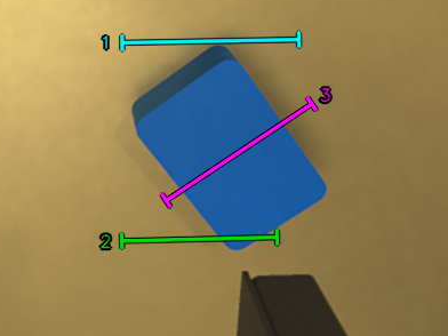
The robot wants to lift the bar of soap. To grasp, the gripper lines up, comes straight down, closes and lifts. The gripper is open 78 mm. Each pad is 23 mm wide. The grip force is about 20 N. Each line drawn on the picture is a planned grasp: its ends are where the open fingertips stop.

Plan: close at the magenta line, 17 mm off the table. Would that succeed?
Yes
